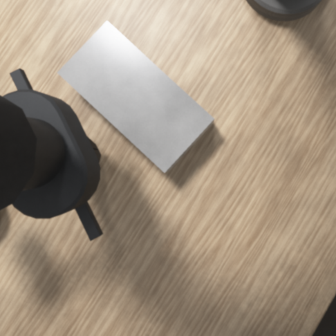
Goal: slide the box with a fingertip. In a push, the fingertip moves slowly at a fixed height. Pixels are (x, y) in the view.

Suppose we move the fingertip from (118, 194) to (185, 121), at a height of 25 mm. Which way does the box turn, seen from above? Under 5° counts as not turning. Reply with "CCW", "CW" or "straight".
CCW
